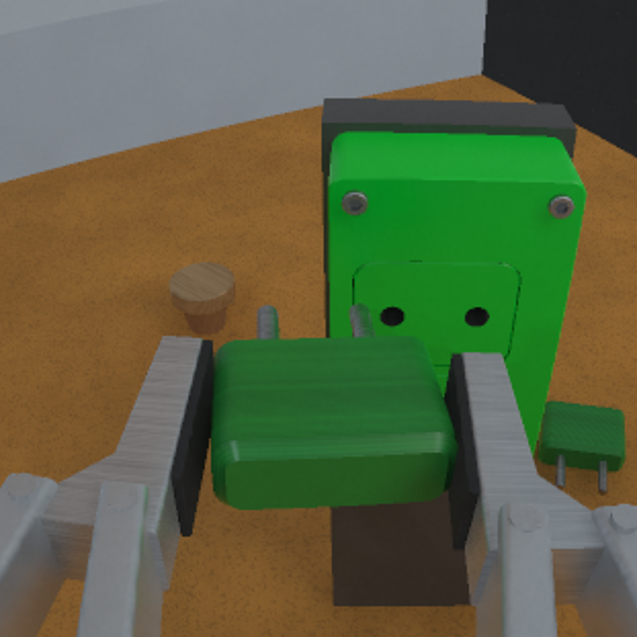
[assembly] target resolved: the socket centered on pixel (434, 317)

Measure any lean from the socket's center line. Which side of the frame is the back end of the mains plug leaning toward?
Right
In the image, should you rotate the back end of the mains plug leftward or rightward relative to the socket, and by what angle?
Leftward, 8°
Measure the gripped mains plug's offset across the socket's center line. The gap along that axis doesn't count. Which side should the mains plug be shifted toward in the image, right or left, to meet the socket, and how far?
Right, 26.1 mm
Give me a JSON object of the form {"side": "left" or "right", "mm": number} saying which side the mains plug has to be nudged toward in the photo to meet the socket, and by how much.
{"side": "right", "mm": 26.1}
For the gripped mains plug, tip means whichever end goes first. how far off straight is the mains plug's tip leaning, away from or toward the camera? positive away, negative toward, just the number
+3°
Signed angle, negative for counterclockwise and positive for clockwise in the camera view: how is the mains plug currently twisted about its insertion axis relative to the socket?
3°
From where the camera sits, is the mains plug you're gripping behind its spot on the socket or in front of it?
In front
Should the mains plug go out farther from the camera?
Yes
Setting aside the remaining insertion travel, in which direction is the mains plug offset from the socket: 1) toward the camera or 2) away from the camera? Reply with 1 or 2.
1
